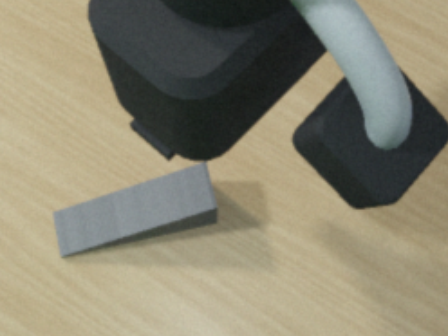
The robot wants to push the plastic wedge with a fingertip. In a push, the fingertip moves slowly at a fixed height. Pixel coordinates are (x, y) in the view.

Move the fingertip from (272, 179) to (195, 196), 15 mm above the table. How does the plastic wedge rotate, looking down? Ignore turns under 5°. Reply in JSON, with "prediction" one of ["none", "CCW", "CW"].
{"prediction": "none"}
